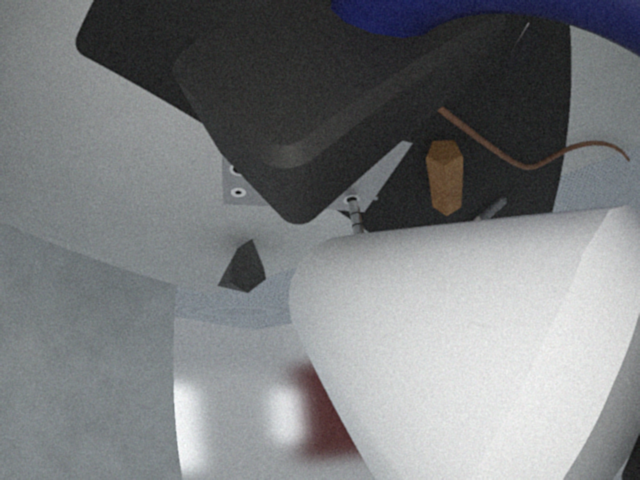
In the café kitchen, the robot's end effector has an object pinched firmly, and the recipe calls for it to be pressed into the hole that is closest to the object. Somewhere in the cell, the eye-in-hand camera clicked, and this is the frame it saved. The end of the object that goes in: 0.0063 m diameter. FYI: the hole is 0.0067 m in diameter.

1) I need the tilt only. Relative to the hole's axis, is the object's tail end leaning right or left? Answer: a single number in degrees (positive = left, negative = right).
0.0
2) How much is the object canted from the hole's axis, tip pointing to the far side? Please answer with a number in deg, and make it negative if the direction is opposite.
0.0
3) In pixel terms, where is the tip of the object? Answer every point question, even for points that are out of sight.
[353, 201]
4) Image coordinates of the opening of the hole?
[351, 199]
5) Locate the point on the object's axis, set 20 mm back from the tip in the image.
[358, 231]
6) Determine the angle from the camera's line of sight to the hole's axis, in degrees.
56.5 degrees
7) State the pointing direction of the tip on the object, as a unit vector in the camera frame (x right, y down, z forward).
[-0.09, -0.90, 0.43]
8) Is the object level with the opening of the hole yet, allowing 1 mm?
no
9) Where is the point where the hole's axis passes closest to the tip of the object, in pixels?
[352, 203]
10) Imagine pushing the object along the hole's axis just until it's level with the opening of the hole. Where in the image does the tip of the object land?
[352, 198]
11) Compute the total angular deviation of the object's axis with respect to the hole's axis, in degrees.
0.0 degrees
